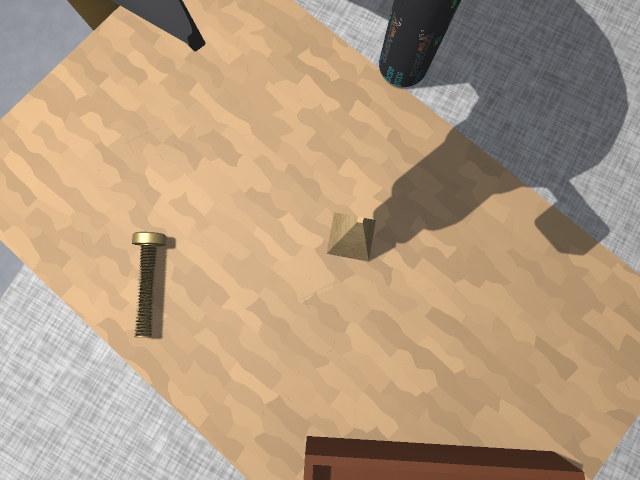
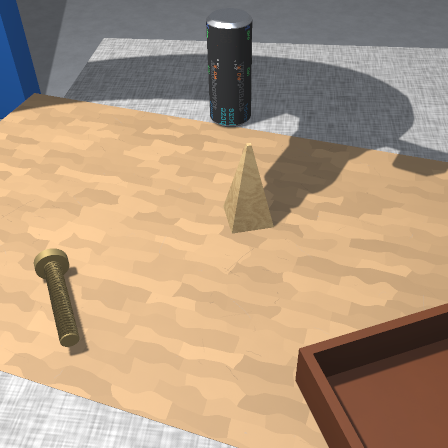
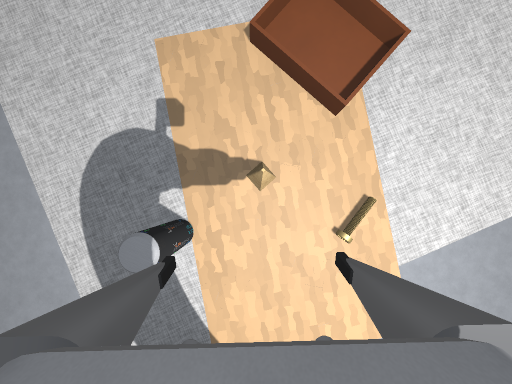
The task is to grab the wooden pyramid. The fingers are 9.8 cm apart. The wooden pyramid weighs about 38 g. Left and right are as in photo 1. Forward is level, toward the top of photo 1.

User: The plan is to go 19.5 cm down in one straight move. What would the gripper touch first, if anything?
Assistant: Nothing
